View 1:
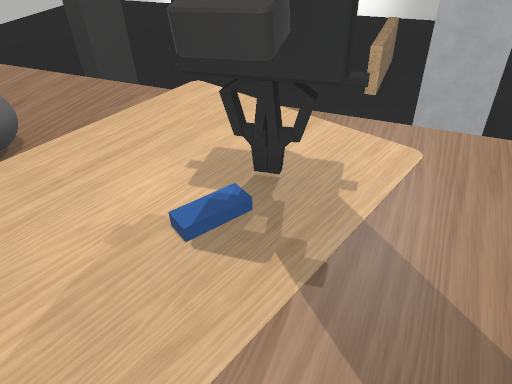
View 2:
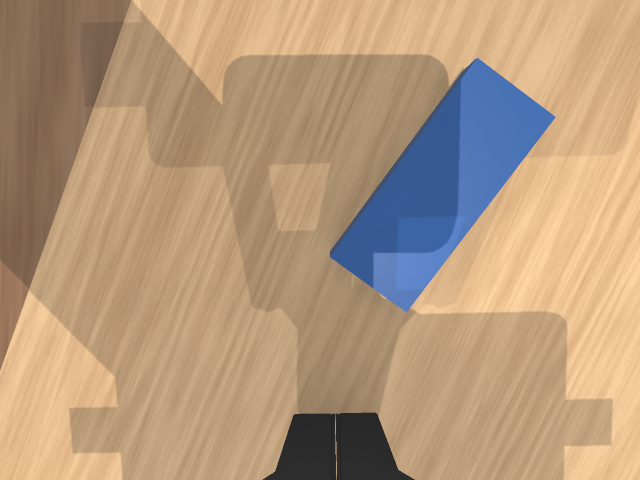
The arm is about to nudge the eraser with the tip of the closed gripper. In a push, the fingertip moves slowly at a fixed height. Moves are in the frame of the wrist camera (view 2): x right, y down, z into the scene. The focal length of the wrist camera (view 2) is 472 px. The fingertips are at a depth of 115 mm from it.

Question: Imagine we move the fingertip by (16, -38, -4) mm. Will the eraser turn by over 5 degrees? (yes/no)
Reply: no

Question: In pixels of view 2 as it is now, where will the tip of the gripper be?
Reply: (403, 278)

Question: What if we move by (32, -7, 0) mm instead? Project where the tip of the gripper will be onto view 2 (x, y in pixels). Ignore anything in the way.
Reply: (468, 403)

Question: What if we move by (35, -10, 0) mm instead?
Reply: (478, 391)

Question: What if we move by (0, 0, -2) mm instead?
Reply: (335, 434)

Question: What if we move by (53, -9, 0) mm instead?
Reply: (554, 393)
